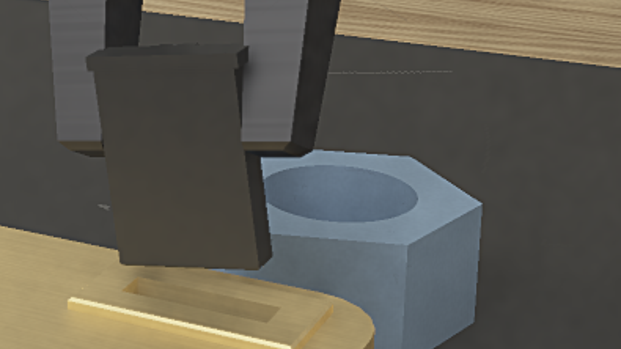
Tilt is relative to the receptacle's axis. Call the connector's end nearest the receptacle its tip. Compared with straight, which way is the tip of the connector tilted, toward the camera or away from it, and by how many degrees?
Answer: Toward the camera, 4°

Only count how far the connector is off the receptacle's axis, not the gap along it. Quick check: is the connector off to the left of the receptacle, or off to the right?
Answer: It's off to the left.

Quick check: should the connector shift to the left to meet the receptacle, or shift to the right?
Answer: It should shift to the right.

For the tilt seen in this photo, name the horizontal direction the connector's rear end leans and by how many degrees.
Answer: Left, 9°

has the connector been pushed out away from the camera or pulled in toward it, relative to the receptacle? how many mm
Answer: pushed out away from the camera, 4.9 mm

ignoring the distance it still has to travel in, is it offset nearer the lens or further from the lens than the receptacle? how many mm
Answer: further from the lens, 4.9 mm

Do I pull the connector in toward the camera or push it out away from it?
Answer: Pull it in toward the camera, 4.9 mm.
